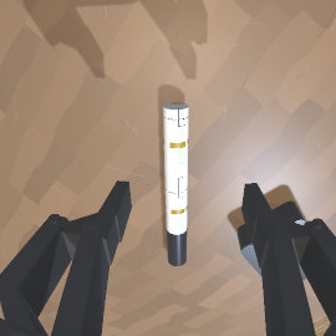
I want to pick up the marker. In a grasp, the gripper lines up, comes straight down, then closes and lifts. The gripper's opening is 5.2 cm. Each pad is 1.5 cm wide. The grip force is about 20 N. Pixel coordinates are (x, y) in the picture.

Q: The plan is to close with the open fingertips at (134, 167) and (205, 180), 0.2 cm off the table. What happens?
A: It's held firmly, and lifts cleanly.
